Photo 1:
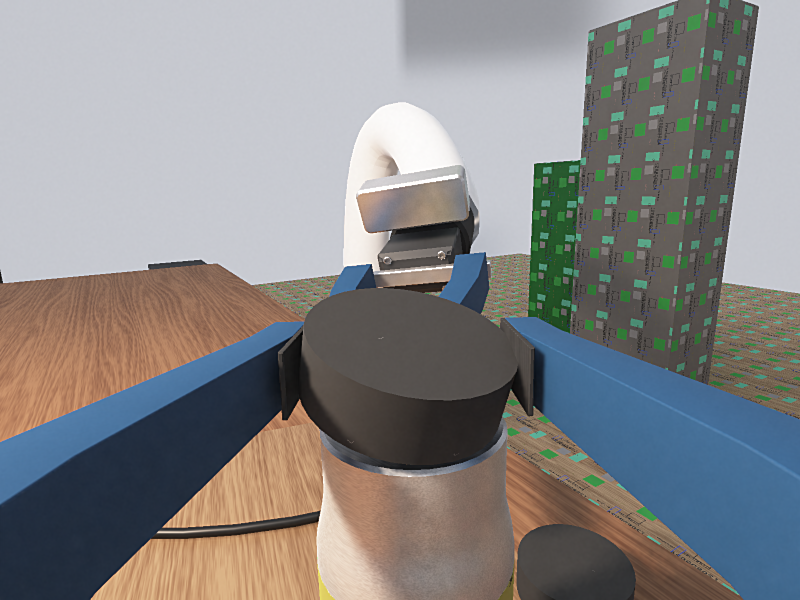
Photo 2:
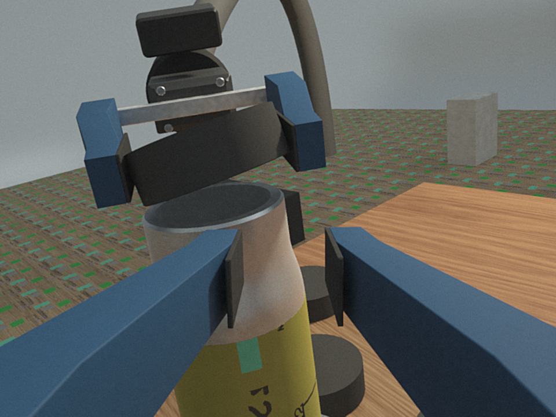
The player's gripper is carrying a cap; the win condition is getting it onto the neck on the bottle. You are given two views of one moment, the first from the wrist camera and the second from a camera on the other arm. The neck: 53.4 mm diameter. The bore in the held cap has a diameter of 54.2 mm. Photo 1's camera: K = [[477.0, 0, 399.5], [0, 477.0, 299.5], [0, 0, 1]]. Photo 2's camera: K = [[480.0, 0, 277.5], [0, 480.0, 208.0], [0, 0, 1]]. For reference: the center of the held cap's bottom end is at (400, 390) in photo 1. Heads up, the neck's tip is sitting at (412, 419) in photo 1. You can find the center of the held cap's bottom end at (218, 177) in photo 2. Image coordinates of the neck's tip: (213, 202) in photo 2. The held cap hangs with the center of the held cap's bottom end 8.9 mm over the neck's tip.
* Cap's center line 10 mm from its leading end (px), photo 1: (406, 361)
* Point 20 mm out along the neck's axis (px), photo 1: (411, 353)
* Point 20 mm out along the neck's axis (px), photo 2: (203, 150)
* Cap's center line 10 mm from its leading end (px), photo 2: (208, 152)
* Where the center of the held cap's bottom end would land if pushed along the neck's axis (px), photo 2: (222, 200)
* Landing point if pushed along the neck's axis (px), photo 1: (401, 419)
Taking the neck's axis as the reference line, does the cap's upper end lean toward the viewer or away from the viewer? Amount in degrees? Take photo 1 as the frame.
12° toward
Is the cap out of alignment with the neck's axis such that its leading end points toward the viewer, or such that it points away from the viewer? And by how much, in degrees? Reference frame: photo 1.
12° away
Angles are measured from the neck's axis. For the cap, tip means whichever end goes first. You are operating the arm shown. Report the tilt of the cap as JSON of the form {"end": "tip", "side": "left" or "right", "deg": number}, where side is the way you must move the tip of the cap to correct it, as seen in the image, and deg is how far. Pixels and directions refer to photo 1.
{"end": "tip", "side": "right", "deg": 11}
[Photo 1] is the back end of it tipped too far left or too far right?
right
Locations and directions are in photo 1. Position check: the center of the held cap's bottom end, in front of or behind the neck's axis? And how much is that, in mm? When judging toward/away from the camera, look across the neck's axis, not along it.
0 mm
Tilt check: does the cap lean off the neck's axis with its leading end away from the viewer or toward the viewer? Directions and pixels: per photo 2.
Toward
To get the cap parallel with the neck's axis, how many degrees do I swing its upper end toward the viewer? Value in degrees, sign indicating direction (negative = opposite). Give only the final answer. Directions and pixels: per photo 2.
11
